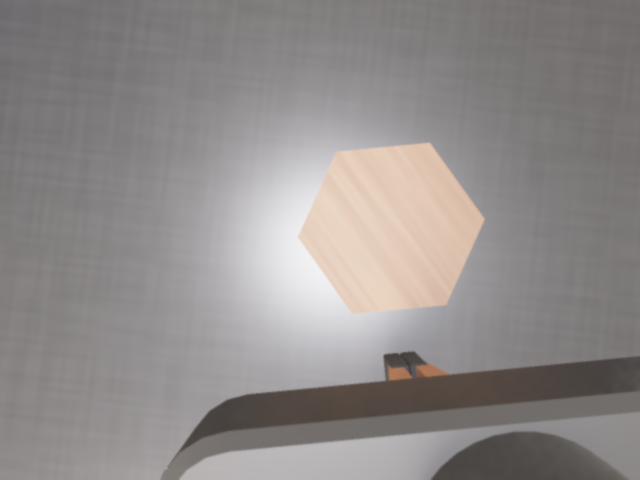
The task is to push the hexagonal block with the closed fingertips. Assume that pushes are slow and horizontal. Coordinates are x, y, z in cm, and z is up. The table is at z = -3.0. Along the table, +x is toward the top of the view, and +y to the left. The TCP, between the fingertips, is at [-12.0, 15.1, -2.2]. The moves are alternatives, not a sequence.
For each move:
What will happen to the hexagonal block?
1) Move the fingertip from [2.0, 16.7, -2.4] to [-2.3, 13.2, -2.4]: It slides, and turns clockwise by about 25° (seen from above).
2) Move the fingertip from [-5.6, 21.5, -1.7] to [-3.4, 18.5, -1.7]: It slides, and turns clockwise by about 20° (seen from above).
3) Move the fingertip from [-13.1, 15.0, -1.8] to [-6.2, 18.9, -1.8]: It slides, and turns clockwise by about 35° (seen from above).
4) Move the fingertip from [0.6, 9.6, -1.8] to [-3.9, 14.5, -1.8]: It slides along with almost no turn.
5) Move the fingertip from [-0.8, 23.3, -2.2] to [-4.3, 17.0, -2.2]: It slides along with almost no turn.
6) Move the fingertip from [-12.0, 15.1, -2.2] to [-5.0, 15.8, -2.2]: It slides along with almost no turn.
